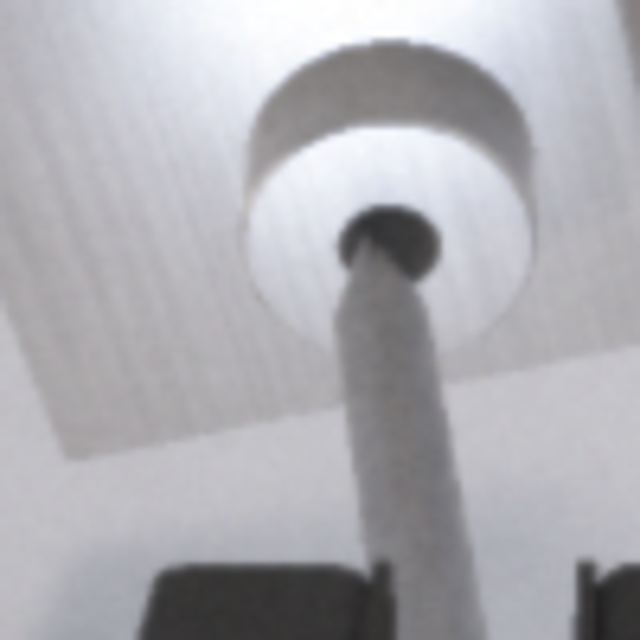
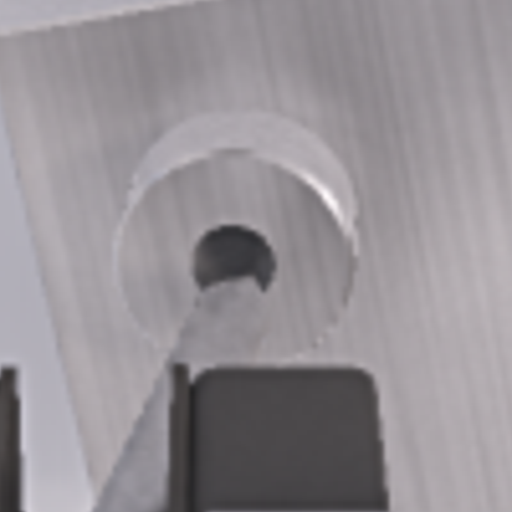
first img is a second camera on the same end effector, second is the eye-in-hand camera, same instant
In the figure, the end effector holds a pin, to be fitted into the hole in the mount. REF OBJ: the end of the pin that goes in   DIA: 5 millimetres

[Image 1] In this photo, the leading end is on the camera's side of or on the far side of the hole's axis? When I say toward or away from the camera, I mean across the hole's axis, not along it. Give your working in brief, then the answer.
Image 1: leading end at [368, 238], hole at [389, 247]
Image 2: leading end at [249, 277], hole at [233, 264]
Let g be the gap along the axis, d the offset away from image 1's camera, and s the offset to the right in image 1
s ≈ -1.2 mm
In image 1 it looks -0.5 mm out along the axis: 0.57 g + 0.83 d + 0.01 s = -0.5
In image 2 it looks 0.6 mm out along the axis: 0.38 g - 0.92 d + 0.09 s = 0.6
Solving: g = 0.2 mm, d = -0.7 mm
Final answer: camera's side
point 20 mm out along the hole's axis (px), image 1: [387, 482]
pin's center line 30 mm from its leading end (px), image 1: [429, 620]
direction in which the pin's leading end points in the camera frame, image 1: [-0.17, -0.54, 0.82]
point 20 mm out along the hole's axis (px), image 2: [210, 394]
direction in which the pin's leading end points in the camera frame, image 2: [0.17, -0.24, 0.95]
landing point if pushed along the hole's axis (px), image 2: [249, 276]
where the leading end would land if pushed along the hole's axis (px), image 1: [368, 236]
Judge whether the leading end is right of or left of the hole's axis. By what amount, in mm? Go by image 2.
right, 1.2 mm
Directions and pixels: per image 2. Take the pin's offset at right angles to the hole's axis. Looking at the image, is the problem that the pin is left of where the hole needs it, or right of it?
It's right of it.
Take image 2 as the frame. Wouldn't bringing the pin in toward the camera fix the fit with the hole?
Yes
